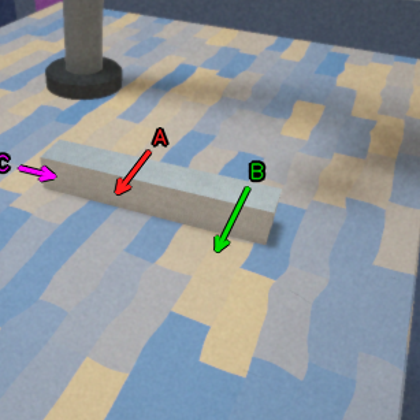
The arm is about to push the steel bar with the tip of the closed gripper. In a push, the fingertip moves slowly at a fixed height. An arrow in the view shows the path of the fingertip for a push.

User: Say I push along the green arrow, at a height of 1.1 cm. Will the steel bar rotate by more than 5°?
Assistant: Yes
